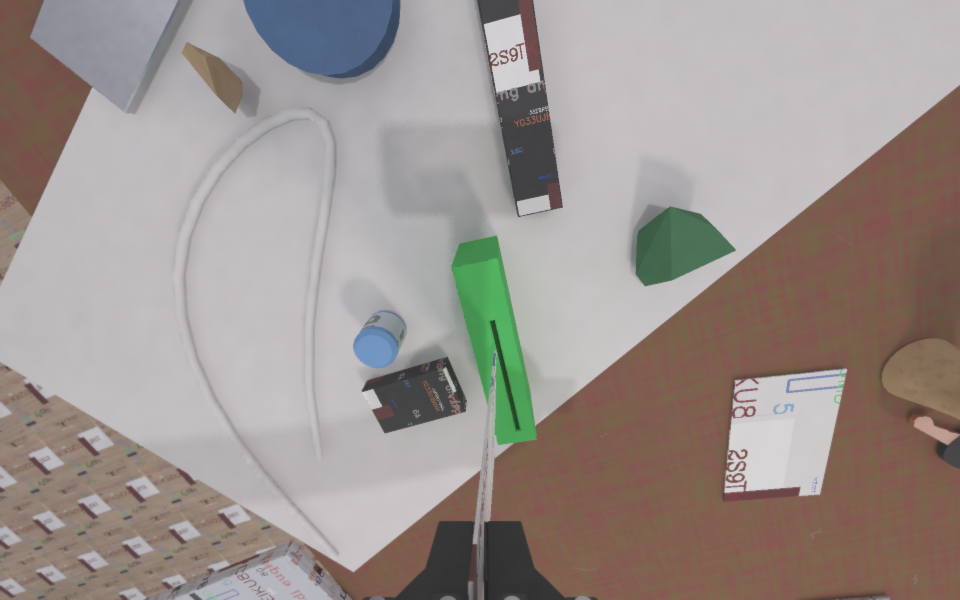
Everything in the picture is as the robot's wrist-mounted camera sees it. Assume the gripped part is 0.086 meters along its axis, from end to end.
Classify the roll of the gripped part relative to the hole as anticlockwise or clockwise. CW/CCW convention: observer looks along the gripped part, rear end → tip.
clockwise

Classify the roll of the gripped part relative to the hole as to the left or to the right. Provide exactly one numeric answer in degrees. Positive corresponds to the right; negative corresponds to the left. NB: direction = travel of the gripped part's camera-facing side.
13

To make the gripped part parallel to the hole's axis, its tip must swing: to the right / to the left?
left

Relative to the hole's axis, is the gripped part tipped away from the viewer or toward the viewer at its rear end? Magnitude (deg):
away, 1°

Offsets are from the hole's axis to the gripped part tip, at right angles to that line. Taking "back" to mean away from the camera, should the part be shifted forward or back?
forward

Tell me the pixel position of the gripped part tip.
(494,407)

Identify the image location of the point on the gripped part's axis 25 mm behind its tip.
(490,452)

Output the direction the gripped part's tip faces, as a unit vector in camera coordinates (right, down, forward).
[0.09, -0.39, 0.92]

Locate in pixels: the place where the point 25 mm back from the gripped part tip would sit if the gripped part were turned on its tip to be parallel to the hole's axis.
(494,451)

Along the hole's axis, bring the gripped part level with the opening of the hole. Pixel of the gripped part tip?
(494,395)
